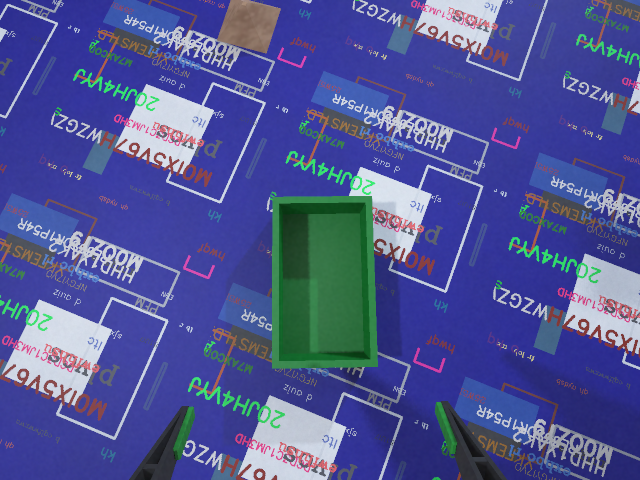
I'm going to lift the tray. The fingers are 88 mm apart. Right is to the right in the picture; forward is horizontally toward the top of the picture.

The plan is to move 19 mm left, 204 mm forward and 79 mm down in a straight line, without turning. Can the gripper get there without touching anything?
Yes.
